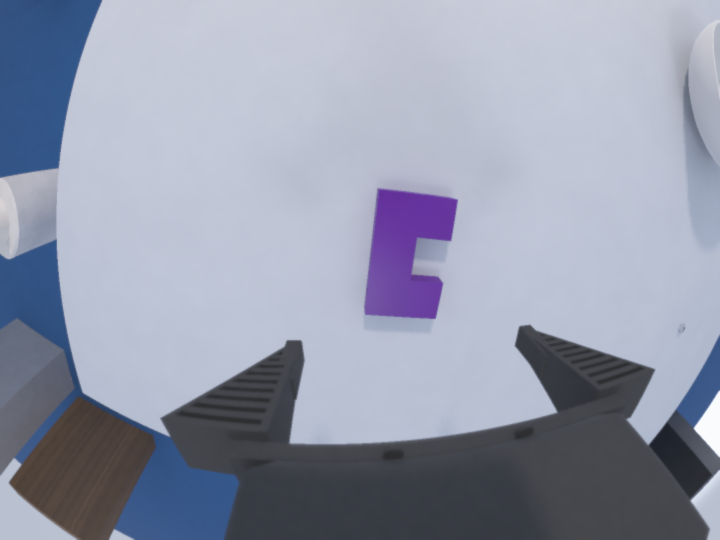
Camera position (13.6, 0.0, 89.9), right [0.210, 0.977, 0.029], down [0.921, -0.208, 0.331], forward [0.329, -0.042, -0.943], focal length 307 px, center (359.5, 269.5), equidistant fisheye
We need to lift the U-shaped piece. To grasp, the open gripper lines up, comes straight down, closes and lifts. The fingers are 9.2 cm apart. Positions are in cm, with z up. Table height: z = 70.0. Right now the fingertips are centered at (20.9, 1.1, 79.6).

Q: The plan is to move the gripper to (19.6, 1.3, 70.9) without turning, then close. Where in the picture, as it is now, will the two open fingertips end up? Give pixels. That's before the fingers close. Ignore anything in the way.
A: (319, 256) and (457, 252)

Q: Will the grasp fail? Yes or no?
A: No

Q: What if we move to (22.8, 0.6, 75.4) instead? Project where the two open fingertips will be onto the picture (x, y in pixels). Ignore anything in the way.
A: (315, 336) and (475, 327)

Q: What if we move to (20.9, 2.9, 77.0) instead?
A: (347, 313) and (523, 302)

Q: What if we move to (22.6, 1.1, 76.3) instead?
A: (320, 340) and (489, 330)

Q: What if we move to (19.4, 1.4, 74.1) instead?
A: (315, 269) and (477, 264)
